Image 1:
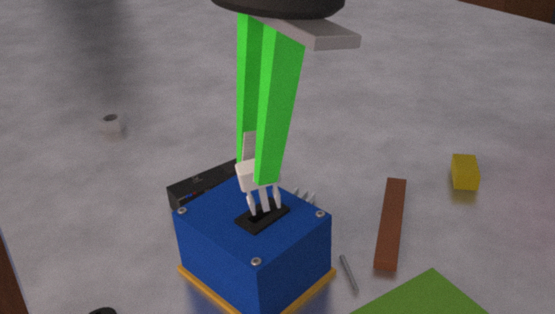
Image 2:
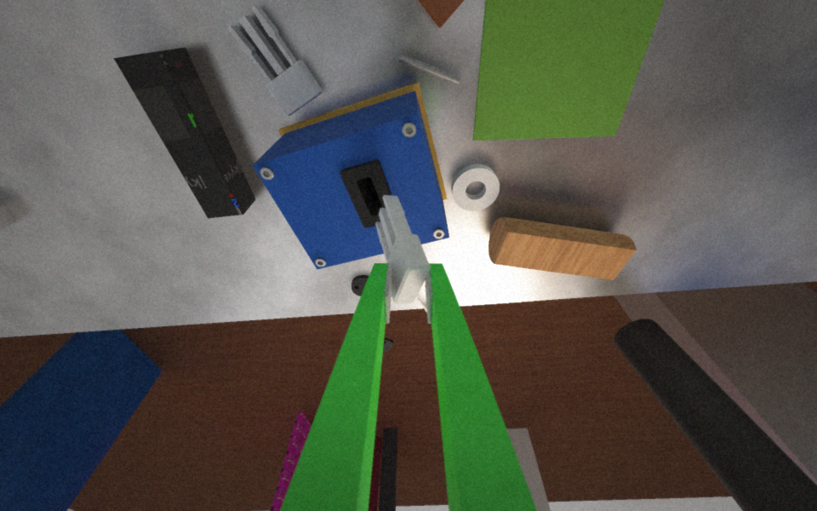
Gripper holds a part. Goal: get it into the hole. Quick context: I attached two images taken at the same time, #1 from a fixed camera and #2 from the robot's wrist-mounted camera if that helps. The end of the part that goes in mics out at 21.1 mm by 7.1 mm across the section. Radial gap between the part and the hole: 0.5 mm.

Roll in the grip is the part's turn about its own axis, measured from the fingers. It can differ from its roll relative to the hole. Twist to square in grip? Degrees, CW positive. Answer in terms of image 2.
-16.6°
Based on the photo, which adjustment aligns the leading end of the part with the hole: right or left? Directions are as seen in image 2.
left
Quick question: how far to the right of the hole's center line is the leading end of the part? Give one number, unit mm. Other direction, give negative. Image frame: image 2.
8.7
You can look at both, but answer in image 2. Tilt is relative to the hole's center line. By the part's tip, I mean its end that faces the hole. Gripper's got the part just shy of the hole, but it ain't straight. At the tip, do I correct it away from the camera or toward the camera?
Away
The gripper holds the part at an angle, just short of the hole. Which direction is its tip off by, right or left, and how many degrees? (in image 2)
Left, 17.3 degrees
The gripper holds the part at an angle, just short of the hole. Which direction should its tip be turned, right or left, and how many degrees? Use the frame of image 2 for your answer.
Right, 17.3 degrees
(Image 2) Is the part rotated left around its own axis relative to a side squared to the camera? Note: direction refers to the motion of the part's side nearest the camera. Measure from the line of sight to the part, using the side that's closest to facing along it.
no
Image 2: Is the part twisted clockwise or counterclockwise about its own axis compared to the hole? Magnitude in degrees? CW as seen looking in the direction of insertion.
31.5° clockwise
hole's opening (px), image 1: (262, 213)
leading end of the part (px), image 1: (265, 207)
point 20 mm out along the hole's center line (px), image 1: (260, 189)
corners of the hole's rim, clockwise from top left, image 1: (246, 218), (269, 203), (277, 208), (254, 224)
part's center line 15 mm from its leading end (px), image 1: (263, 194)
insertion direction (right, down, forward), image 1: [0.05, 0.84, 0.54]
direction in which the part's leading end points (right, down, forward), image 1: [0.09, 0.61, 0.78]
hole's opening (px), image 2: (370, 197)
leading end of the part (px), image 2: (386, 210)
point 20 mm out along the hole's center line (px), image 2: (366, 217)
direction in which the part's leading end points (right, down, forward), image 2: [-0.26, -0.74, 0.62]
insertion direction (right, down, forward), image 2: [0.00, -0.61, 0.79]
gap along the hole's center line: 11.7 mm
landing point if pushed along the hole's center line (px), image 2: (387, 199)
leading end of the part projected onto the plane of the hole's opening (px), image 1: (266, 221)
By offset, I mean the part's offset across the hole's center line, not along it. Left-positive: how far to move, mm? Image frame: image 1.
2.5 mm
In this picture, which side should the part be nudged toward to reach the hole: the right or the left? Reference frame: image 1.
It should be nudged toward the left.
